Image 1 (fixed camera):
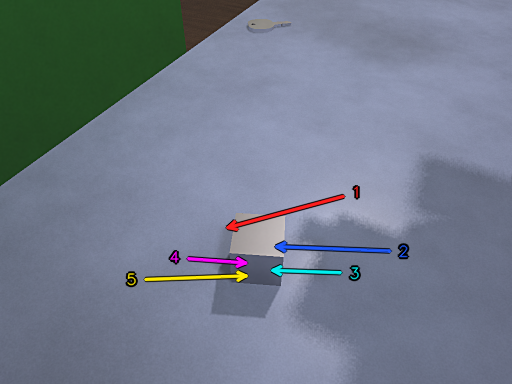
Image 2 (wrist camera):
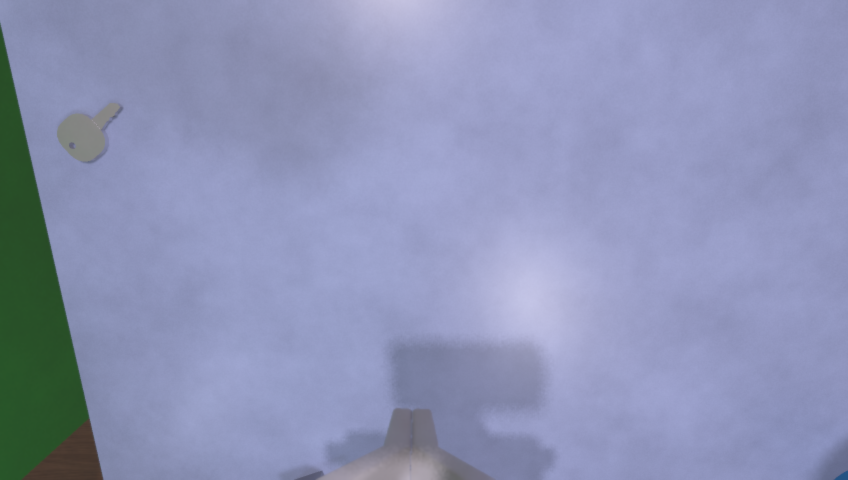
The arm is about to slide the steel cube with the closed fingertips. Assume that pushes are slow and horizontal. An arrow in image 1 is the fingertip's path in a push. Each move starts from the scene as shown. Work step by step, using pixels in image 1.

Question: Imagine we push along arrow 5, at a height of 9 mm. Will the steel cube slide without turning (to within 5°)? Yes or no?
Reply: Center of mass: (258, 249)
Path: (145, 279) to (245, 275)
Looking along the push, its line passes 12 mm right of the center of mass.
Pushing on the right turns it counterclockwise.
Answer: No

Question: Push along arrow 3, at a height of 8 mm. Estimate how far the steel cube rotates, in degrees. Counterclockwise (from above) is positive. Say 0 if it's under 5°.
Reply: Center of mass: (258, 249)
Path: (340, 272) to (272, 270)
Looking along the push, its line passes 9 mm left of the center of mass.
Pushing on the left turns it clockwise.
Answer: -23
